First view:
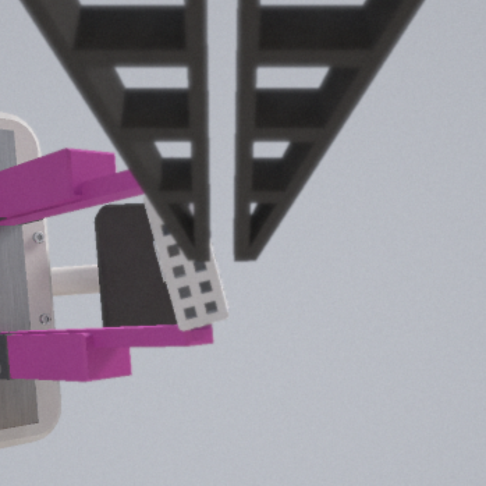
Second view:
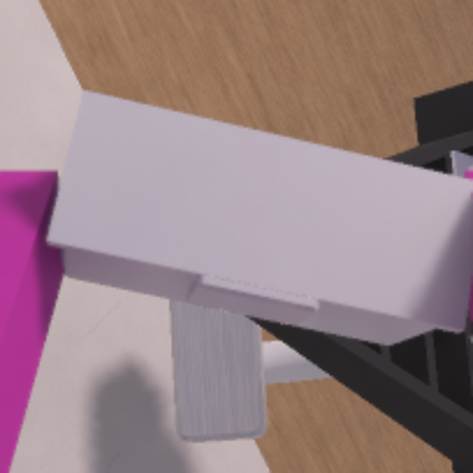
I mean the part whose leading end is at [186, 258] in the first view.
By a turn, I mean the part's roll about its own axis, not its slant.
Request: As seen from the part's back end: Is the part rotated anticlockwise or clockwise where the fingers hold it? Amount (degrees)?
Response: clockwise, 11°
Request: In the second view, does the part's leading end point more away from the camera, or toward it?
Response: away
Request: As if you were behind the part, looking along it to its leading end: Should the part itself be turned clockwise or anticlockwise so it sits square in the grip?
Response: anticlockwise
